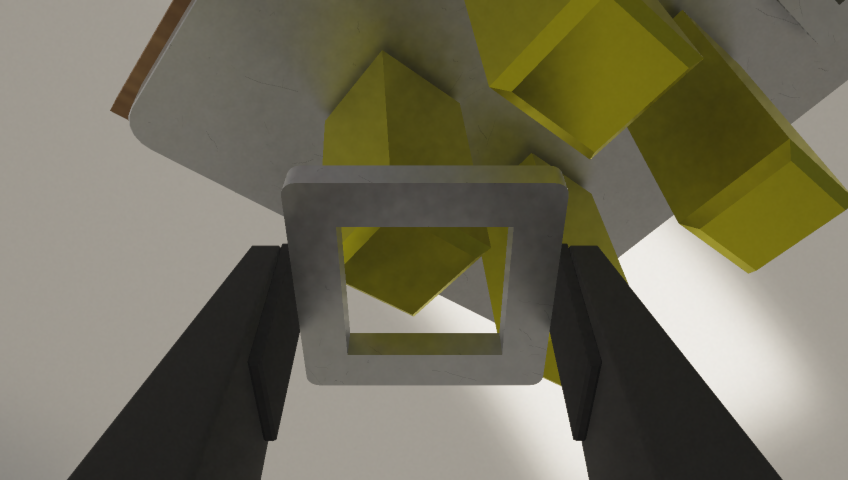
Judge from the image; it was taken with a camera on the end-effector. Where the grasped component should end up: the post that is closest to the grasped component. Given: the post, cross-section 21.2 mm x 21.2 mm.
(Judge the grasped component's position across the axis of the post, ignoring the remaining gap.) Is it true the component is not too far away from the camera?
Yes
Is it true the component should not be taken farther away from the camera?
No
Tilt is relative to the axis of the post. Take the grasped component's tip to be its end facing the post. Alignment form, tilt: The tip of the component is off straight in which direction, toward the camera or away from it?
The tip is off straight by 7° away from the camera.
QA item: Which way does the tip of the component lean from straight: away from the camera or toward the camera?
The tip leans 7° away from the camera.
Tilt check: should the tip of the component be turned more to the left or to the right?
left
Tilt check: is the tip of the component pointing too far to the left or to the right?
right
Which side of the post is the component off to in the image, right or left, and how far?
Right, 3.3 mm
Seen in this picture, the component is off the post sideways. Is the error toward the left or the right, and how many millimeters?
Toward the right, 3.3 mm
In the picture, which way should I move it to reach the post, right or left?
left
